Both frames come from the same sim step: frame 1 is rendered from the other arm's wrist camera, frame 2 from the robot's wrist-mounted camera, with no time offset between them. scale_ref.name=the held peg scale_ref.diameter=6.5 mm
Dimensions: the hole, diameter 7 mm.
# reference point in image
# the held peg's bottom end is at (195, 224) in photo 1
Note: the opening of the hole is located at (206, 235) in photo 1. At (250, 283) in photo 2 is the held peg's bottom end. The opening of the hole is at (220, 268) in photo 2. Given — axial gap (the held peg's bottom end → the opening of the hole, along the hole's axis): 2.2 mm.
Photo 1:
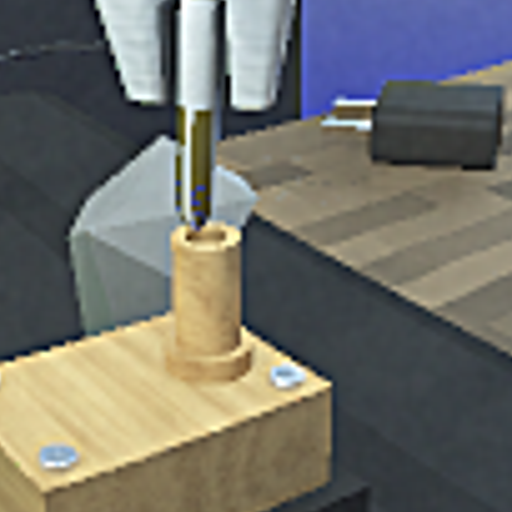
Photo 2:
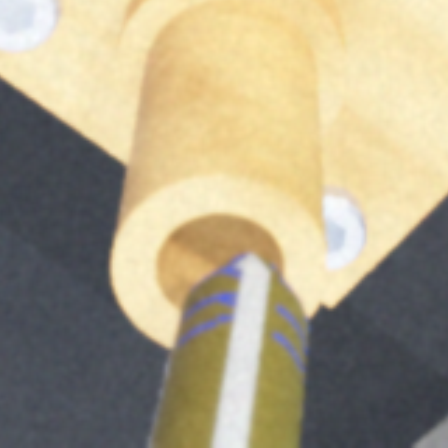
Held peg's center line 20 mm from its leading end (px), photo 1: (197, 118)
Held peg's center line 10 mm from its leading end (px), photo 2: (231, 404)
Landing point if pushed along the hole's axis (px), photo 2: (251, 256)
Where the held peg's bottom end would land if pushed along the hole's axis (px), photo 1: (195, 236)

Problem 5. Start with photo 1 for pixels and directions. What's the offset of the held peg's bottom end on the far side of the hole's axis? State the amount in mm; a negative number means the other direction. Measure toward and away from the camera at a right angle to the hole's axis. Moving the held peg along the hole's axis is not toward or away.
-0.3

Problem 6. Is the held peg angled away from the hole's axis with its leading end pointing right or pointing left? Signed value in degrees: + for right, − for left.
-2

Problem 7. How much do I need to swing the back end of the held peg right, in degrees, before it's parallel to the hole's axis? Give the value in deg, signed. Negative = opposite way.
-2

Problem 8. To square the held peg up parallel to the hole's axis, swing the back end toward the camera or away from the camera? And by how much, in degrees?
7 degrees away

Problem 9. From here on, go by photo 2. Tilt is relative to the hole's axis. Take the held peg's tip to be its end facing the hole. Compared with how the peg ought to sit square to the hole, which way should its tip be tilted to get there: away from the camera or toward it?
Toward it

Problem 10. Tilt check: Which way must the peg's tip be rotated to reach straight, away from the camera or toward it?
The tip must be rotated 6° toward the camera.

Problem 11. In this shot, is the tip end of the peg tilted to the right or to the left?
It's tilted to the right.

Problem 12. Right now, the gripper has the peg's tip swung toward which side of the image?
Right
